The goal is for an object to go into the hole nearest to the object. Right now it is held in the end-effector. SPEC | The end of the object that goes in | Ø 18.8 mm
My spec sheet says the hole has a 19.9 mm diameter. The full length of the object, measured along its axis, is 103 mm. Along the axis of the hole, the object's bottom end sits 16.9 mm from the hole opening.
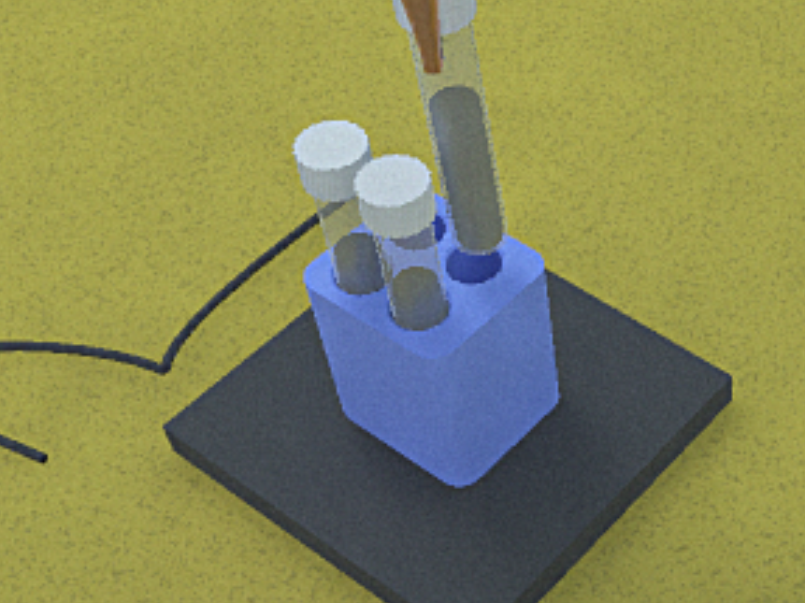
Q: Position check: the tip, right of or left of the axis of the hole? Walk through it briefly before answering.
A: Tip at [480, 237], hole at [473, 260]
Gap along the axis ≈ 16.9 mm
Pushed straight in, it lands at [486, 272]
Its miss has a component of 11.0 px right
Scale that way ≈ 2.91 px/mm
Offset = 11.0 / 2.91 = 3.8 mm
Final answer: Right

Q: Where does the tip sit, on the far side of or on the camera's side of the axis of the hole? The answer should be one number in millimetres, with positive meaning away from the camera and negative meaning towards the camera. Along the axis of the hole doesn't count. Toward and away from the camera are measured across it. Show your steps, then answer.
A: Tip at [480, 237], hole at [473, 260]
Gap along the axis ≈ 16.9 mm
Pushed straight in, it lands at [486, 272]
Its miss has a component of 13.3 px towards the camera
Scale that way ≈ 2.08 px/mm
Offset = 13.3 / 2.08 = 6.4 mm
Final answer: -6.4

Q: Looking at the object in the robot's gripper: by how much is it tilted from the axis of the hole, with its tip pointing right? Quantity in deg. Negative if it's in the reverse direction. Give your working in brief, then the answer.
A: Tip at [480, 237]
50 mm back along its center line: [458, 120]
If it were straight, that would be at [462, 122]
The difference has a component of 4.0 px left
At about 3.25 px/mm, that's 4.0 / 3.25 = 1.2 mm
Its top leans asin(1.2 / 50) = 1° that way, so its tip points right
Final answer: 1

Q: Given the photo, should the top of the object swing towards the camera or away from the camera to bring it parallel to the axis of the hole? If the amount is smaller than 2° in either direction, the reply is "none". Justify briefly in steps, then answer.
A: If it were straight, the object would be seen about 46° from end-on
It's seen about 47° from end-on
Its top leans 47 - 46 = 1° away from the camera, so its tip points towards the camera
Final answer: none
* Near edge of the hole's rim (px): [476, 281]
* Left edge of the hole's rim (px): [445, 265]
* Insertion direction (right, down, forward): [-0.01, 0.61, 0.79]
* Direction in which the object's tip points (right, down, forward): [0.02, 0.62, 0.78]
